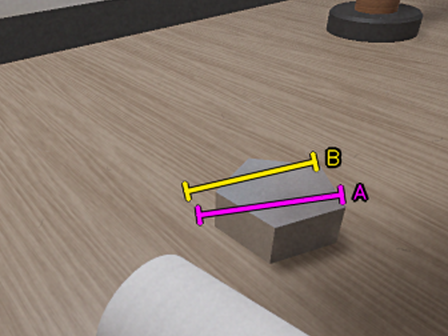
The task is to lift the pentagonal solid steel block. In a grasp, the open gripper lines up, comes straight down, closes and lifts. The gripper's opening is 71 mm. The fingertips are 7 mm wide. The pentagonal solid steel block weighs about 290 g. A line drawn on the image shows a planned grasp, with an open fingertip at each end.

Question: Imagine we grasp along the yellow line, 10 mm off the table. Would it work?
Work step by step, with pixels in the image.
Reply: Open fingertips: [186, 191] and [314, 161]
Way in: clear.
The fingers overlap it by 10 mm from their tips.
They only catch its edge, so the first finger pushes it aside.
Answer: No
